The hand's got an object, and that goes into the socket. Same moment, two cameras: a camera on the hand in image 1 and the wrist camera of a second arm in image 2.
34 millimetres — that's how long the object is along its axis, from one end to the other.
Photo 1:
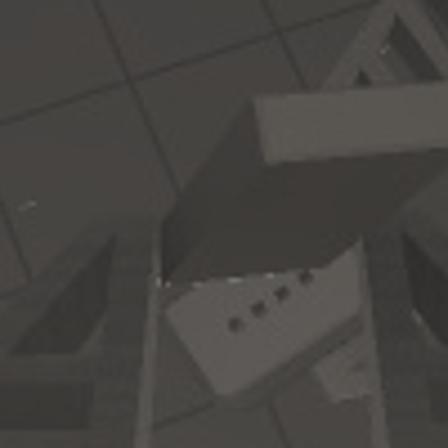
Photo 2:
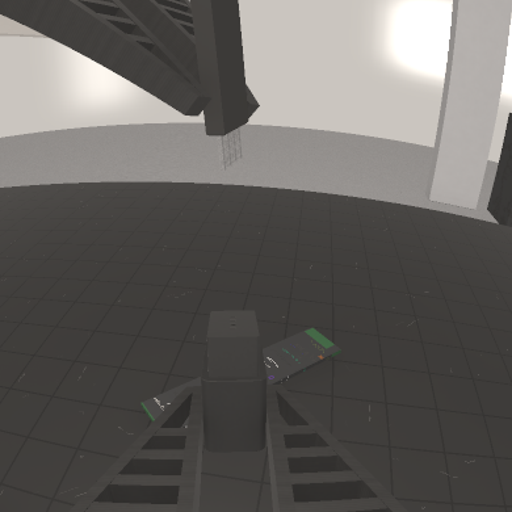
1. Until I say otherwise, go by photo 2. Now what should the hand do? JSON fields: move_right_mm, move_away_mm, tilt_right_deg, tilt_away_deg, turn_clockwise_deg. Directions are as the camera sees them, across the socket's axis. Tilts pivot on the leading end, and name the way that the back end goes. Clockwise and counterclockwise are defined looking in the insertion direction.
{"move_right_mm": -0.5, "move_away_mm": -1.9, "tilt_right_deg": 4, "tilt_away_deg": 20, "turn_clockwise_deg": -25}

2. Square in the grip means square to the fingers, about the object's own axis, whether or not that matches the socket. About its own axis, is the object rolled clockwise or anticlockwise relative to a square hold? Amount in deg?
Anticlockwise, 8.7 degrees
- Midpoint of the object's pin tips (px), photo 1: (215, 276)
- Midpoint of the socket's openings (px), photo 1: (270, 301)
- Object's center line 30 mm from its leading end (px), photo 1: (346, 141)
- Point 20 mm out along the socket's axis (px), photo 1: (253, 281)
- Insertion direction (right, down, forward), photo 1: [0.12, 0.16, 0.98]
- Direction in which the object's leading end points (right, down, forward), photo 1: [-0.20, 0.29, 0.94]
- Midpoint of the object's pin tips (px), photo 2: (231, 163)
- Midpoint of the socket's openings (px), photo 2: (232, 322)
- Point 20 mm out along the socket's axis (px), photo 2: (230, 221)
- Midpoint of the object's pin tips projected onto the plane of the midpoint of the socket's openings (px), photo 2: (235, 319)
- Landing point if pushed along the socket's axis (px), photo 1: (249, 308)

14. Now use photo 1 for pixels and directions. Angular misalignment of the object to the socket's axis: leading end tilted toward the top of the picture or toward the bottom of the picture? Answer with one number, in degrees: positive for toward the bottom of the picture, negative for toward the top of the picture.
7.8

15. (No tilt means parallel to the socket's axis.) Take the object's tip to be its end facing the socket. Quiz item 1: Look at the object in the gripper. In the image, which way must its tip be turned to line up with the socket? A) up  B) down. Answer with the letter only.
A

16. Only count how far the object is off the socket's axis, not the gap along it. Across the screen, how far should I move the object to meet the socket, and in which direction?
1.9 mm to the right

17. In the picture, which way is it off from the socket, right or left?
left
